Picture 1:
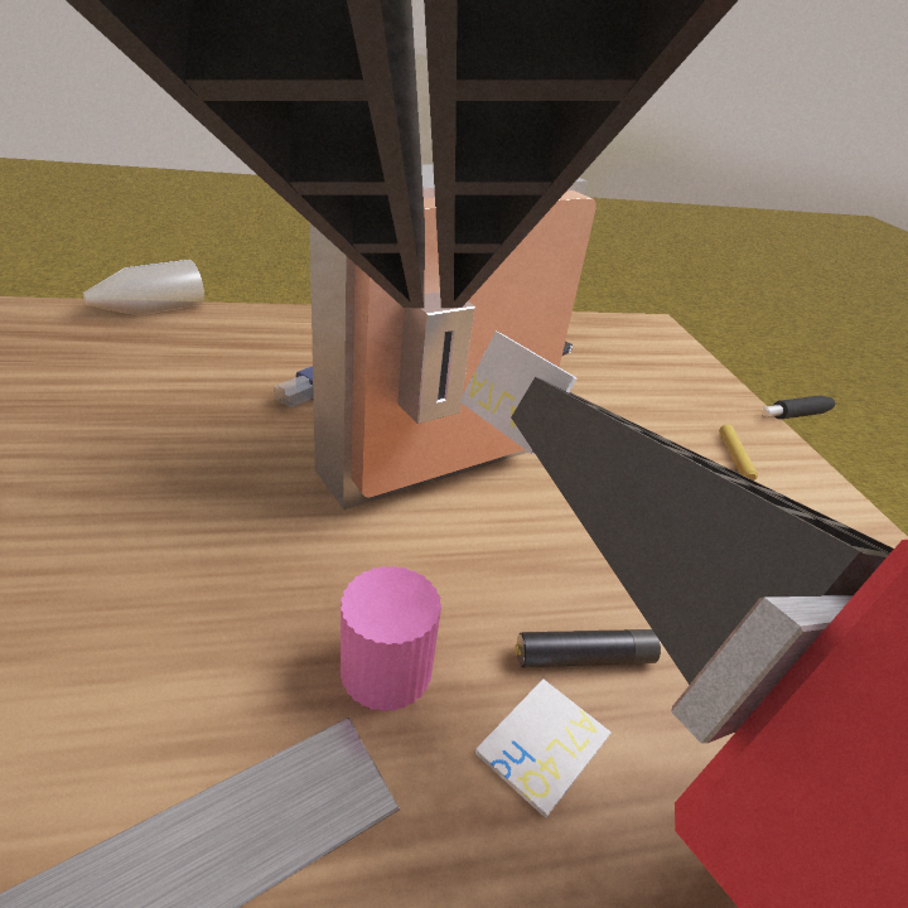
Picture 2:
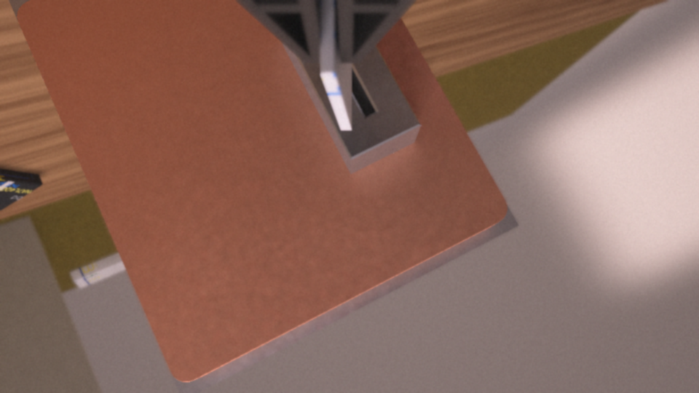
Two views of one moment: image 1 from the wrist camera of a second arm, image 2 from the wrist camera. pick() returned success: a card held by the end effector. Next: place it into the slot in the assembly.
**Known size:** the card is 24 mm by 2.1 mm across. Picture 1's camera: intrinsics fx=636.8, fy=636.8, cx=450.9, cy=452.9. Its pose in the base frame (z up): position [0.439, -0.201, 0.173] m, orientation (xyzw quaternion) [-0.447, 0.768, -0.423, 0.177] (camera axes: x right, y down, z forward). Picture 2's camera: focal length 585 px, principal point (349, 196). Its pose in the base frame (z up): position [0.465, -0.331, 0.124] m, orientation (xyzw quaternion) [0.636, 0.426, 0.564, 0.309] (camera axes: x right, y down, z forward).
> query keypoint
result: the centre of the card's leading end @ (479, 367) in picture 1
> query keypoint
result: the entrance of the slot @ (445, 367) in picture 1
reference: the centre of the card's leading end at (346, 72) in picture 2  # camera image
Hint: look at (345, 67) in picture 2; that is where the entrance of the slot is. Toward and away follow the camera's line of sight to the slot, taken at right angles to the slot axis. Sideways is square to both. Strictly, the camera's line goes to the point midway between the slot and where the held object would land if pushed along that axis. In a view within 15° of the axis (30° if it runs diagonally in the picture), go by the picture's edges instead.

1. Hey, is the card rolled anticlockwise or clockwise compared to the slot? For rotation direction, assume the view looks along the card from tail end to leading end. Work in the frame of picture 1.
Clockwise
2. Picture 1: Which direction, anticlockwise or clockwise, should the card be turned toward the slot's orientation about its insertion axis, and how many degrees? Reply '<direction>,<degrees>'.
anticlockwise,27
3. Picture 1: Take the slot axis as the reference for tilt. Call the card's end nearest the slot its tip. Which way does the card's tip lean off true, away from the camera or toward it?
Toward
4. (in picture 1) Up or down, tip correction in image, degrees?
Up 4°
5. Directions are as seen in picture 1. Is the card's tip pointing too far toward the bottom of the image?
Yes
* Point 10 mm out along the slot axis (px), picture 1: (462, 382)
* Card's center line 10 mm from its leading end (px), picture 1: (500, 381)
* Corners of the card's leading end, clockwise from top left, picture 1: (495, 330), (499, 332), (463, 402), (459, 401)
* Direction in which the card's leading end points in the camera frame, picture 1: [-0.61, -0.50, 0.61]
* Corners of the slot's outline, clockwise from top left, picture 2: (316, 24), (326, 19), (376, 110), (365, 115)
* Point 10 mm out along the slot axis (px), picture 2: (345, 47)
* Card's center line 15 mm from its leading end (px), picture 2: (339, 41)
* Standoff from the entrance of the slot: 13.4 mm
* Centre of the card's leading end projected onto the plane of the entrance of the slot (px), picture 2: (346, 96)
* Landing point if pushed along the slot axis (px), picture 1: (455, 348)
